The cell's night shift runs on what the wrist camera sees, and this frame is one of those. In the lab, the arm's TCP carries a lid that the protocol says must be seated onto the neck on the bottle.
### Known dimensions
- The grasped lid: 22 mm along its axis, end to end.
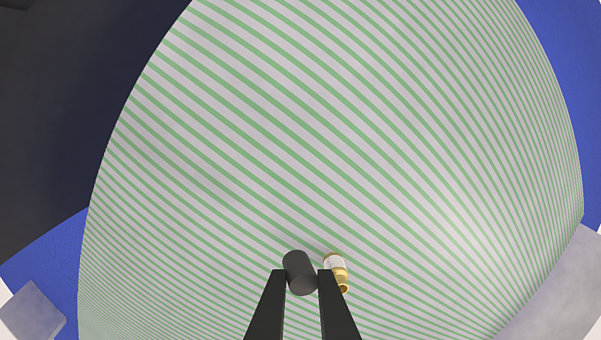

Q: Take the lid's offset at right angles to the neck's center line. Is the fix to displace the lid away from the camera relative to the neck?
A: Yes
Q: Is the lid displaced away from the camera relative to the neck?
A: No
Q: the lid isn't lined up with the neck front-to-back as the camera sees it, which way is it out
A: forward, toward the camera
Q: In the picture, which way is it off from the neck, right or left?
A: left
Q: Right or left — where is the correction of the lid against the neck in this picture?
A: Right
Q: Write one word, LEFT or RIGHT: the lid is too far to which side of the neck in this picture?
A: LEFT
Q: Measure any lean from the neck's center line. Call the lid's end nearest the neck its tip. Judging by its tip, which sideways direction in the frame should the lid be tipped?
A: Right
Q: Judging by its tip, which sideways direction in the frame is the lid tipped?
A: Left
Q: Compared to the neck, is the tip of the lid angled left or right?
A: Left.
